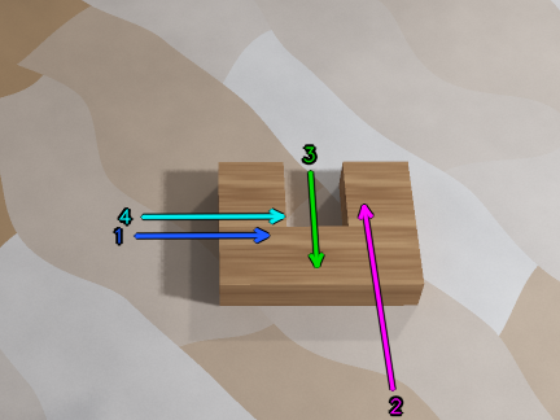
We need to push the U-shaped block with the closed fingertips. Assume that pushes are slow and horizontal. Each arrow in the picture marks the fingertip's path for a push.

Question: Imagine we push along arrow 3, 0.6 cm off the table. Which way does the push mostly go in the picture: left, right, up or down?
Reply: down

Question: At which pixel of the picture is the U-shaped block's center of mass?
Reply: (316, 237)

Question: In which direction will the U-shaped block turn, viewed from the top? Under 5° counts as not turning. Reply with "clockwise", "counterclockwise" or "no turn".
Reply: no turn
